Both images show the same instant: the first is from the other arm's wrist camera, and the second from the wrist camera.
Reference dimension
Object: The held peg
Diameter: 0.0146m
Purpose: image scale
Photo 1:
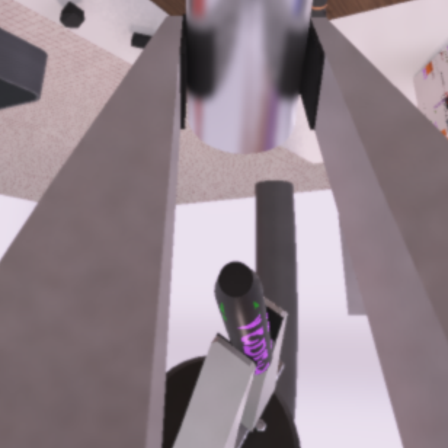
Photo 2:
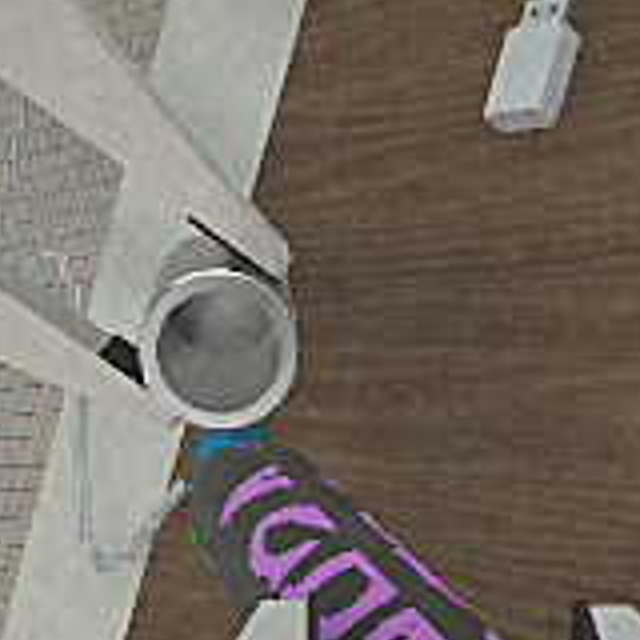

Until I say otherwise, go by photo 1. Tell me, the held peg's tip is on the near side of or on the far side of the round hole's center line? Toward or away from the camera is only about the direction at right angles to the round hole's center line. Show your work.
Photo 1: leading end at [235, 278], round hole at [241, 115]
Photo 2: leading end at [238, 487], round hole at [219, 352]
Let g be the gap along the axis, d the offset away from photo 1's camera, and s the offset to the right in photo 1
s ≈ 1.4 mm
In photo 1 it looks 46.3 mm out along the axis: 0.75 g - 0.66 d + 0.01 s = 46.3
In photo 2 it looks 2.8 mm across the axis (right is positive): 0.91 d + 0.41 s = 2.8
Solving: g = 63.9 mm, d = 2.4 mm
=> Far side
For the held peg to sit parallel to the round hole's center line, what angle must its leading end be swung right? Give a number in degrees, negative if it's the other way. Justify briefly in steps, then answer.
Leading end at [235, 278]
50 mm back along its center line: [248, 332]
If it were straight, that would be at [229, 365]
The difference has a component of 18.0 px right
At about 2.9 px/mm, that's 18.0 / 2.9 = 6.2 mm
Its back end leans asin(6.2 / 50) = 7° that way, so its leading end points left
=> +7
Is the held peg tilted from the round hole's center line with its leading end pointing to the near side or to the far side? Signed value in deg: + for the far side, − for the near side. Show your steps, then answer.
Leading end at [235, 278]
50 mm back along its center line: [248, 332]
If it were straight, that would be at [229, 365]
The difference has a component of 33.3 px to the far side
At about 3.01 px/mm, that's 33.3 / 3.01 = 11.1 mm
Its back end leans asin(11.1 / 50) = 13° that way, so its leading end points to the near side
=> -13
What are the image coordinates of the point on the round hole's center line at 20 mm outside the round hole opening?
[236, 179]
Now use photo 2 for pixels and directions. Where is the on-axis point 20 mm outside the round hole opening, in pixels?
[217, 386]
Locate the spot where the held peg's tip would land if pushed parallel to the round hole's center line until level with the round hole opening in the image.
[238, 352]
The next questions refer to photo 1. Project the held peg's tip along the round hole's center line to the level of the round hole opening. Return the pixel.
[248, 109]
